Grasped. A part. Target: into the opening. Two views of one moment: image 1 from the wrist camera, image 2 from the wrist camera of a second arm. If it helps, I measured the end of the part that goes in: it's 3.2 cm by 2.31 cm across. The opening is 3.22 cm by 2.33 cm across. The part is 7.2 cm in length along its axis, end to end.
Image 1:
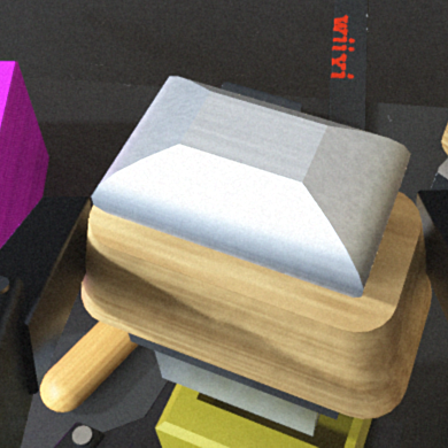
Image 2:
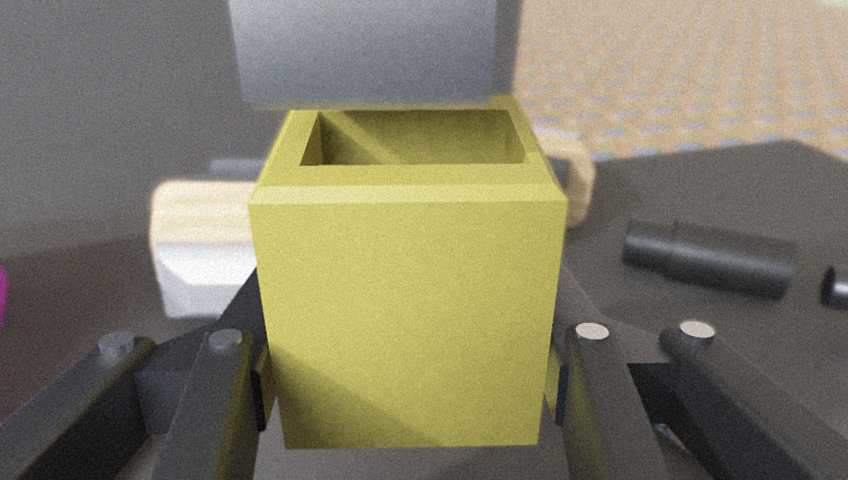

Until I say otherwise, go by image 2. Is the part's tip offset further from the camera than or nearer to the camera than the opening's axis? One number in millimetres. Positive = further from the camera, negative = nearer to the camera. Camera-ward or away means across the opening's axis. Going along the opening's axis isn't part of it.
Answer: -1.4
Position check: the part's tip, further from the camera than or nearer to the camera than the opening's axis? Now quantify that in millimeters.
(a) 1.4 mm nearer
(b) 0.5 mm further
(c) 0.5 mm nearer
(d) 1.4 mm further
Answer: a
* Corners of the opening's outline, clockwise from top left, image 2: (318, 110), (507, 109), (530, 163), (299, 165)
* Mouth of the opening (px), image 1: (286, 376)
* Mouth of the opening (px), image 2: (414, 134)
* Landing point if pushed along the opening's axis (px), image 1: (257, 372)
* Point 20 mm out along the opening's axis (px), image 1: (289, 337)
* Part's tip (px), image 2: (371, 85)
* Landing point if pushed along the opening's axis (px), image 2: (374, 138)
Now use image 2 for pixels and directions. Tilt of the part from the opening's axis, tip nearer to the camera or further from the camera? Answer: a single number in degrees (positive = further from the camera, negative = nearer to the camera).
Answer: 0
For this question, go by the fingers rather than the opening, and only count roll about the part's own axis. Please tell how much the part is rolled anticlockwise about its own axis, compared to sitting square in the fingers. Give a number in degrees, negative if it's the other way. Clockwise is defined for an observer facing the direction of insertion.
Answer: -23
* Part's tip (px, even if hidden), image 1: (257, 357)
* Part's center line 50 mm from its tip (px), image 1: (255, 226)
